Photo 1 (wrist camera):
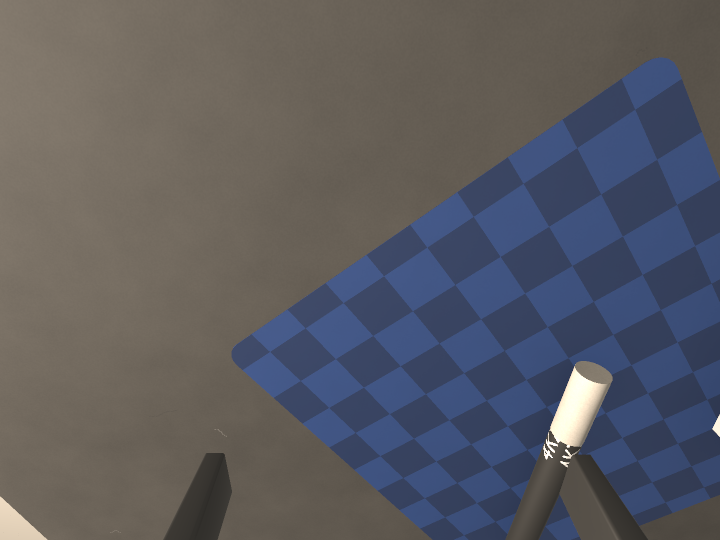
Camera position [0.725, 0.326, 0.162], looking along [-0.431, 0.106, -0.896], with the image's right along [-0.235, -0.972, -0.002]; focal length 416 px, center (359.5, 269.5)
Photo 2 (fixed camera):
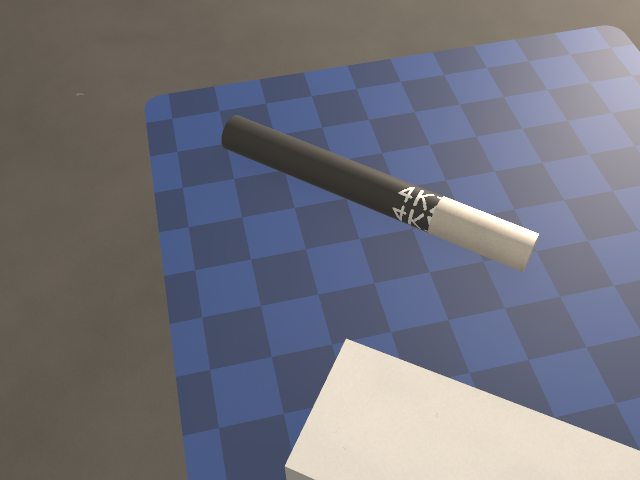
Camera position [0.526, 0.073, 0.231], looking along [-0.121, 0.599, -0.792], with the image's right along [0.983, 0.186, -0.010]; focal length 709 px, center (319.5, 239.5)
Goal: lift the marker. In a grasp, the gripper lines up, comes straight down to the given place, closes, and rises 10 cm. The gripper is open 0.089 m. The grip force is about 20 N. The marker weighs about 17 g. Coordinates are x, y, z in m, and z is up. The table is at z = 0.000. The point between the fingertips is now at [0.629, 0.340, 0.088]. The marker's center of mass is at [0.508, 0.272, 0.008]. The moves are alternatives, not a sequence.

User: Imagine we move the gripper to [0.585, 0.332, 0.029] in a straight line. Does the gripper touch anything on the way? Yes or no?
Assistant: No

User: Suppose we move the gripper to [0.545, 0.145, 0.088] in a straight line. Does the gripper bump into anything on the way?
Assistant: No

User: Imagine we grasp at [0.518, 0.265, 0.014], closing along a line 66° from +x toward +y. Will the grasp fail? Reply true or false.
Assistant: true

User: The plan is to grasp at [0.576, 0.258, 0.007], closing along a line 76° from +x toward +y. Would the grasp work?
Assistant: Yes

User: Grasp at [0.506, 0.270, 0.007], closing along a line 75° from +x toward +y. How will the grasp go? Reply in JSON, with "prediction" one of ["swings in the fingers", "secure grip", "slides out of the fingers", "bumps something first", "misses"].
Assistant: {"prediction": "secure grip"}
